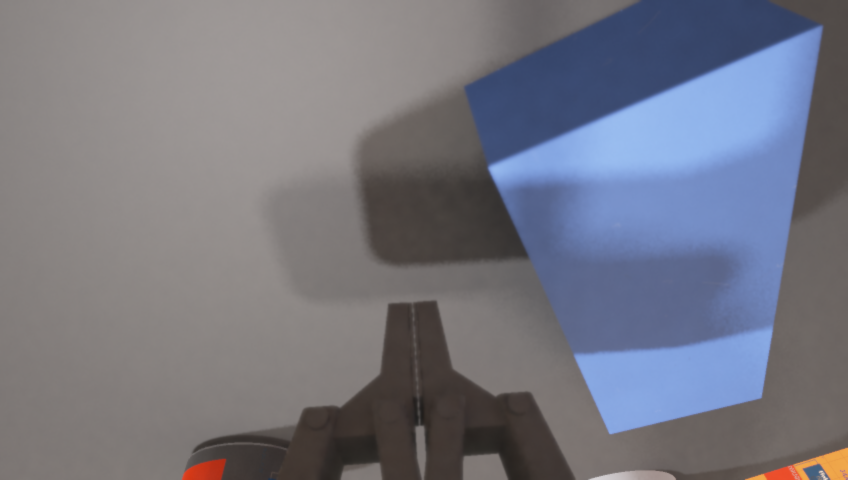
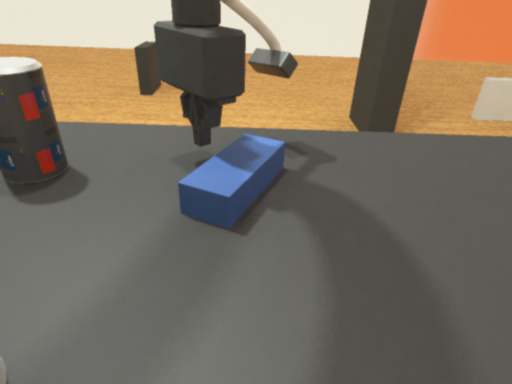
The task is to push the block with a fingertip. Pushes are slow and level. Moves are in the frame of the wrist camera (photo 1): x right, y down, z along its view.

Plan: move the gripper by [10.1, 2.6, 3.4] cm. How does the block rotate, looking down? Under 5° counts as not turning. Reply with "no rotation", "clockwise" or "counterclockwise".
counterclockwise

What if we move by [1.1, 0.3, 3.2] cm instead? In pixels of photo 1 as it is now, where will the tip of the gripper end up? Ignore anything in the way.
[445, 311]

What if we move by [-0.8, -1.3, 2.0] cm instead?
[390, 268]
